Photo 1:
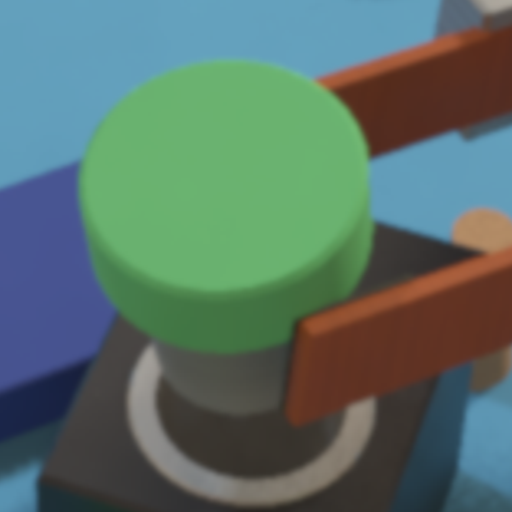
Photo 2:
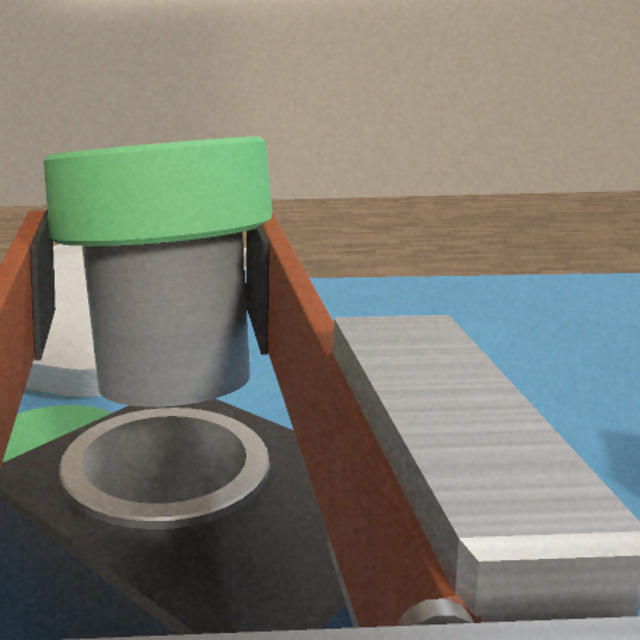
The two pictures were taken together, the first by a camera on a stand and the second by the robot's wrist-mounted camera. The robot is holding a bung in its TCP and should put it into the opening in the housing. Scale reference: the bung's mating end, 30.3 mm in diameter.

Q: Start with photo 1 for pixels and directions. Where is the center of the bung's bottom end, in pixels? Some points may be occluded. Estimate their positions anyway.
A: (243, 334)
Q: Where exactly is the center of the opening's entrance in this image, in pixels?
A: (251, 399)
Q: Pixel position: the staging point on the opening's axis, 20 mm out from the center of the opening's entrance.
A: (254, 323)
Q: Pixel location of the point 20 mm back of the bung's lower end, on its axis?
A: (234, 264)
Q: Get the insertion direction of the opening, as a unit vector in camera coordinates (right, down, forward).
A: [0.01, 0.66, 0.75]
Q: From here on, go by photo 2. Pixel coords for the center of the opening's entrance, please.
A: (164, 455)
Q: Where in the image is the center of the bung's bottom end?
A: (174, 380)
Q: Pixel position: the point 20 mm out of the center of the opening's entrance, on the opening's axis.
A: (159, 352)
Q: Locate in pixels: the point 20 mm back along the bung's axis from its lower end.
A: (165, 274)
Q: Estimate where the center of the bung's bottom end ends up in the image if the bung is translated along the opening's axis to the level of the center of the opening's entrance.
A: (177, 453)
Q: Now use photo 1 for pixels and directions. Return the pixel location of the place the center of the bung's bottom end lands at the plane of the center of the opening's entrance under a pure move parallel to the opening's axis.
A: (241, 388)
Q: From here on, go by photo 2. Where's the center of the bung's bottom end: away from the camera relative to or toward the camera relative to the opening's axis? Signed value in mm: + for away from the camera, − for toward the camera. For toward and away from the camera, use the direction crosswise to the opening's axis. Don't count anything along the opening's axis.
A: 0.4
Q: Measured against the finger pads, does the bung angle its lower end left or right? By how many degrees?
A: 4° right
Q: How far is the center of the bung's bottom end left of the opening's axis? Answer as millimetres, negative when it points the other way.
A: -2.6
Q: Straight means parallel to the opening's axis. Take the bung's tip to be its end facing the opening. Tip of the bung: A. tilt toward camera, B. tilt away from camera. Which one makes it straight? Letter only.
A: B
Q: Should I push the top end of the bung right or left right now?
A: Right
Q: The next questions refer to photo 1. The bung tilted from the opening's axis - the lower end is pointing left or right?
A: right
